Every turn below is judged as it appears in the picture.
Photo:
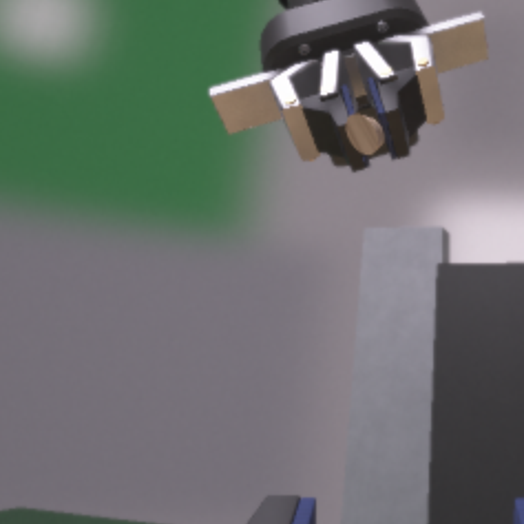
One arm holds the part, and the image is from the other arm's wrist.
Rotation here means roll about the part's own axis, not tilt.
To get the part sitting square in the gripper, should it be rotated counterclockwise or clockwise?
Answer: Clockwise

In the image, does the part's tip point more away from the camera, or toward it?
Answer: Toward

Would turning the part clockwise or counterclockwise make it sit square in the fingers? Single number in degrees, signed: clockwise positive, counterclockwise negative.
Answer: 12
